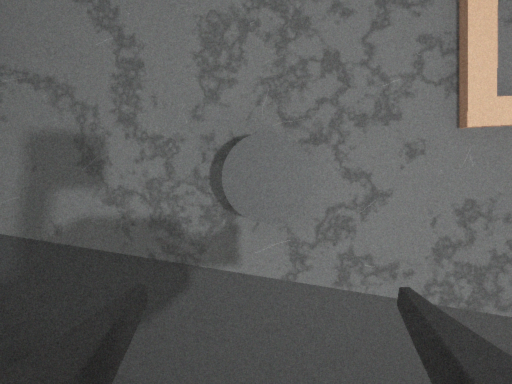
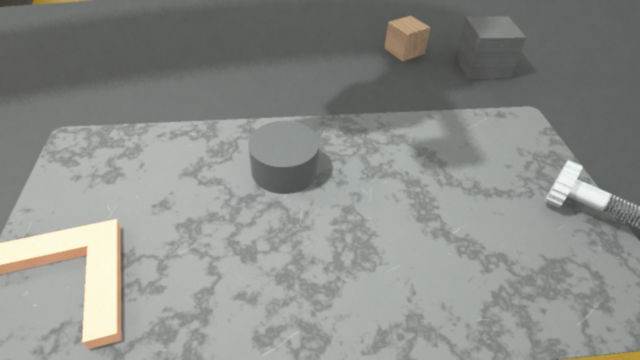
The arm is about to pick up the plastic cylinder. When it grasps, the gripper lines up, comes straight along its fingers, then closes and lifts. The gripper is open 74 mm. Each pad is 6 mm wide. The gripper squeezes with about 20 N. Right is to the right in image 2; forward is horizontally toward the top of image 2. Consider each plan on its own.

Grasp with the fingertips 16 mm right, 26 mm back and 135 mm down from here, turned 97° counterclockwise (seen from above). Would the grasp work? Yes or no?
Yes

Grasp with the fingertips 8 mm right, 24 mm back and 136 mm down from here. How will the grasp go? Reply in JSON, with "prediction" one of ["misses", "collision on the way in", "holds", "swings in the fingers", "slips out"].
{"prediction": "holds"}

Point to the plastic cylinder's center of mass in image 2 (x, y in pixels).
[284, 156]

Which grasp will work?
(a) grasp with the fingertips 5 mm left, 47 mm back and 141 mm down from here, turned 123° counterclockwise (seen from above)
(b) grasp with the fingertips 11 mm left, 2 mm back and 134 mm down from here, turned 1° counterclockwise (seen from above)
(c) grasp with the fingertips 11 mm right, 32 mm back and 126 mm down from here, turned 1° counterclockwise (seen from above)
(c)

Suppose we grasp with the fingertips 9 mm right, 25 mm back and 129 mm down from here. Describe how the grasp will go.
It's held firmly, and lifts cleanly.

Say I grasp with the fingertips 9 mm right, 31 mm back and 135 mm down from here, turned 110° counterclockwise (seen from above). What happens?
It's held firmly, and lifts cleanly.

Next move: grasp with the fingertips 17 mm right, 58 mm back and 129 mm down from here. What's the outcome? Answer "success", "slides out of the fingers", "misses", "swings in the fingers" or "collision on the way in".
slides out of the fingers

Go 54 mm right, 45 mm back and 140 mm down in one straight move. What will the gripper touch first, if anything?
The plastic cylinder

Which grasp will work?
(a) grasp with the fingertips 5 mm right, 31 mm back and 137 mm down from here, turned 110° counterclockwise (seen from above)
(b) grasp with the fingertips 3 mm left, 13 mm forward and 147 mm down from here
(a)

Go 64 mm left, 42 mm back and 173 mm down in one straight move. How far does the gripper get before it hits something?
About 132 mm
